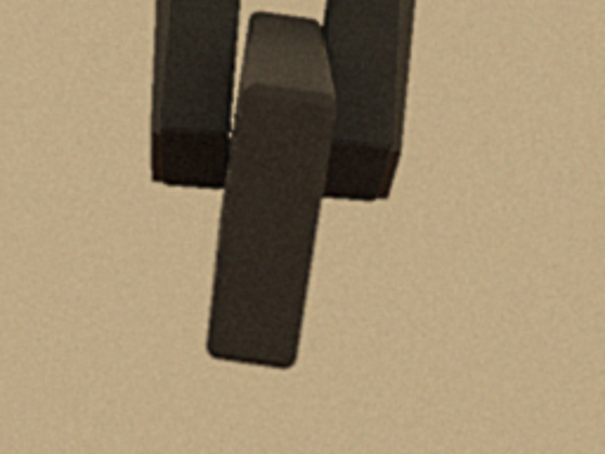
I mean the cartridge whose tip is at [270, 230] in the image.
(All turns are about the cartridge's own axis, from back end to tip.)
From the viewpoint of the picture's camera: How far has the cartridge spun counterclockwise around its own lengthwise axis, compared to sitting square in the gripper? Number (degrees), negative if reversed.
-3.9
